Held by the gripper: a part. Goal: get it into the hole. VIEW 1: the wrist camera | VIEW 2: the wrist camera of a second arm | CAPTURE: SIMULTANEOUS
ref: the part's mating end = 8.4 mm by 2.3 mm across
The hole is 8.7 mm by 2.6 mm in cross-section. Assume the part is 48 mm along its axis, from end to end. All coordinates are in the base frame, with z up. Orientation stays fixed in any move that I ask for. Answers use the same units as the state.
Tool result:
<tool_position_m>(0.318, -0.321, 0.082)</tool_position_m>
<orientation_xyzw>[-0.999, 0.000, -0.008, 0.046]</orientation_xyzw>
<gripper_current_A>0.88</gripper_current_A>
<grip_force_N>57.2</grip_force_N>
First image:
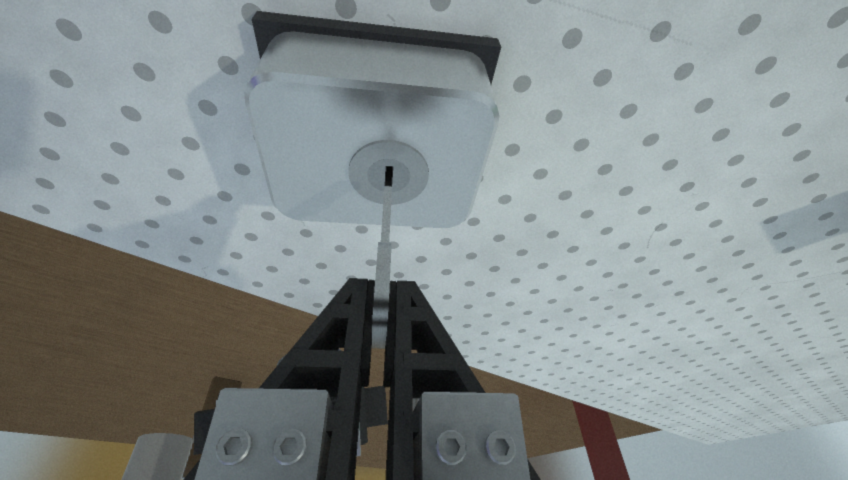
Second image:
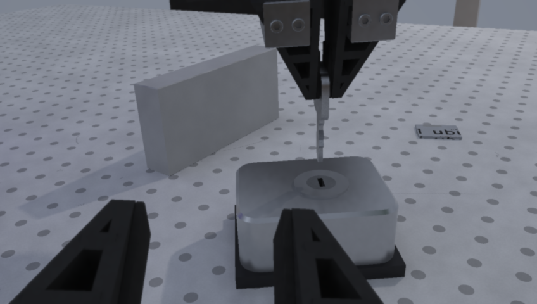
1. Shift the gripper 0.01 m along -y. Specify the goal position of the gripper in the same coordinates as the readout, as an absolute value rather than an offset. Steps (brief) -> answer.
Now at (0.318, -0.321, 0.082)
Move by (0.000, -0.010, 0.000)
x: 0.318 + 0.000 = 0.318
y: -0.321 - 0.010 = -0.331
z: 0.082 + 0.000 = 0.082
Answer: (0.318, -0.331, 0.082)
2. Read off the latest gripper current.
0.88 A
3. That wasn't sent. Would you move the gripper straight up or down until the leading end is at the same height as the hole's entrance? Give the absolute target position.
(0.318, -0.321, 0.072)
